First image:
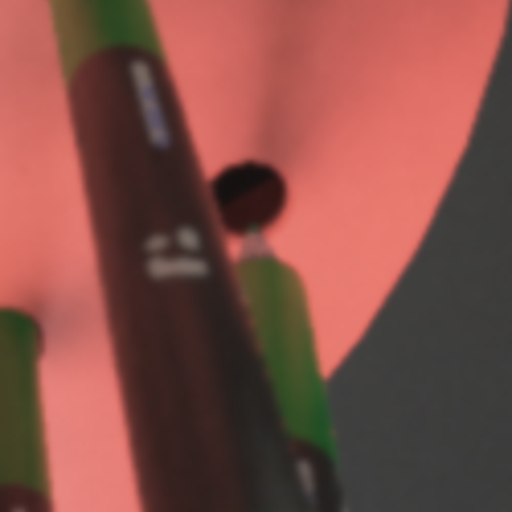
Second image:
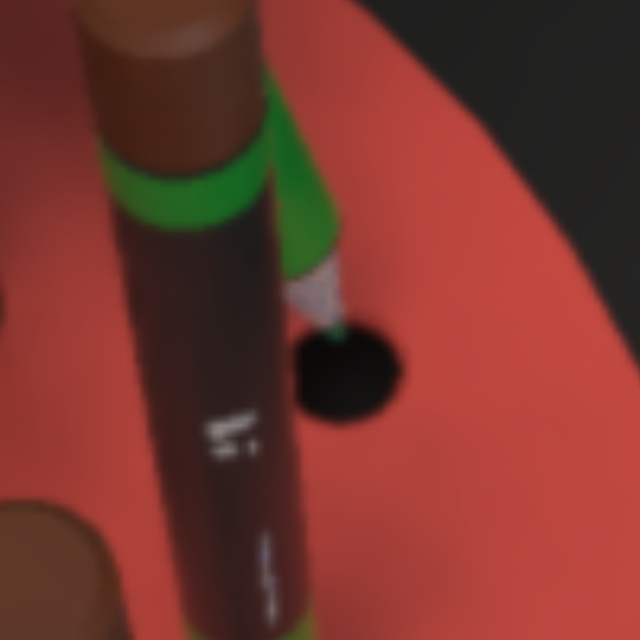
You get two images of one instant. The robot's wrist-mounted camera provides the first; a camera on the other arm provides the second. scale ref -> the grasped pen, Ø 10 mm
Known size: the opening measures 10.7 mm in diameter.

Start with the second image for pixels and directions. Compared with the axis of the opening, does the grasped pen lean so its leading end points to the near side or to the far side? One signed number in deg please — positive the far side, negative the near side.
0

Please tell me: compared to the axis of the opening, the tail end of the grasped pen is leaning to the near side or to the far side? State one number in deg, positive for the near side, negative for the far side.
0

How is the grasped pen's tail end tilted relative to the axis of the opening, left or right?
Left

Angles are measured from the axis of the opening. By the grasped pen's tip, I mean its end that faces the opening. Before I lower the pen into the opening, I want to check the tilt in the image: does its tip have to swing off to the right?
No

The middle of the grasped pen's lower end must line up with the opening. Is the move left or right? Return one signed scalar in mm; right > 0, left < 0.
0
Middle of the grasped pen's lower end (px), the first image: (253, 229)
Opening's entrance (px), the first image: (246, 202)
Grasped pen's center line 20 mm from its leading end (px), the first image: (261, 303)
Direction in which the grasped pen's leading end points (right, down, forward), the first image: [0.00, -0.41, 0.91]
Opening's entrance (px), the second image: (340, 365)
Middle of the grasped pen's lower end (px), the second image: (337, 335)
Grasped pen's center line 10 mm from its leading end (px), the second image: (308, 281)
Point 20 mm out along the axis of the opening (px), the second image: (333, 252)
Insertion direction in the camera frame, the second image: [0.01, 0.47, 0.88]
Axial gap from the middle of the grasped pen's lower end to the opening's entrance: 6 mm
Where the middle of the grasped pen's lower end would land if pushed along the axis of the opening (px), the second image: (339, 369)
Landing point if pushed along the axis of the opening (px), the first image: (244, 203)

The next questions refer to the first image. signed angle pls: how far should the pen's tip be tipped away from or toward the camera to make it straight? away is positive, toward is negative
-11°
